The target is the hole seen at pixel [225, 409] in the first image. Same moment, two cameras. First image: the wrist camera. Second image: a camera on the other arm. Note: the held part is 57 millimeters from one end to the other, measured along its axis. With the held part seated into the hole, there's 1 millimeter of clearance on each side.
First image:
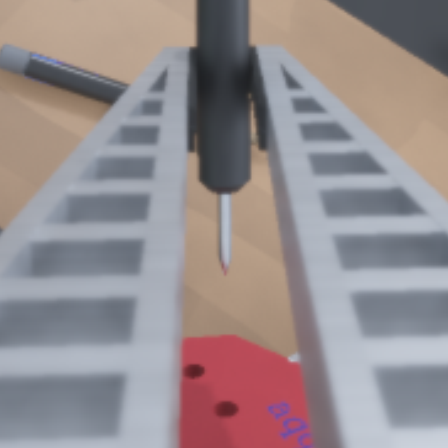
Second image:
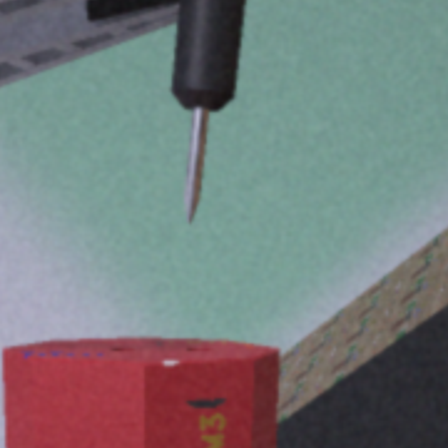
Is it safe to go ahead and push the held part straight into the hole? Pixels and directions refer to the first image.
Not yet. Swing the held part's back end 5.6° toward the viewer, pivoting on its tip. Shift the held part 11.4 mm toward the viewer. Then push it straight in.
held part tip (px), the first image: (225, 275)
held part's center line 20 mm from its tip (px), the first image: (224, 168)
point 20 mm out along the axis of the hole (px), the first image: (224, 305)
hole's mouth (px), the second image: (123, 349)
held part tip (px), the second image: (189, 224)
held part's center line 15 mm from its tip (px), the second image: (200, 117)
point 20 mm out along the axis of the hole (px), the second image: (123, 221)
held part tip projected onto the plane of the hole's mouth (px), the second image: (186, 353)
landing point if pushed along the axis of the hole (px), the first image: (226, 369)
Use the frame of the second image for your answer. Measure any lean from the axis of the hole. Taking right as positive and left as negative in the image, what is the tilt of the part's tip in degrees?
-5.0°
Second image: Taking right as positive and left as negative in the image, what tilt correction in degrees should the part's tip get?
5.0°
